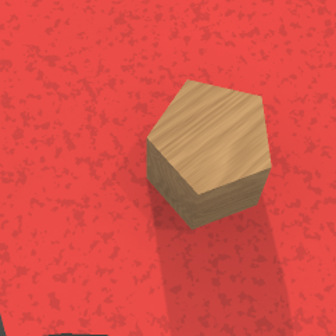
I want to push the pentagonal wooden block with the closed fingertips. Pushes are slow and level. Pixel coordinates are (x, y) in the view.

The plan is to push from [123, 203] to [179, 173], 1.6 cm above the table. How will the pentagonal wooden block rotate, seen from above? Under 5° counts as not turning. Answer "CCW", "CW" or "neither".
neither

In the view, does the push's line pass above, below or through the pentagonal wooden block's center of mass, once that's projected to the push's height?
Through it

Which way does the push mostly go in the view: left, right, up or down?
right
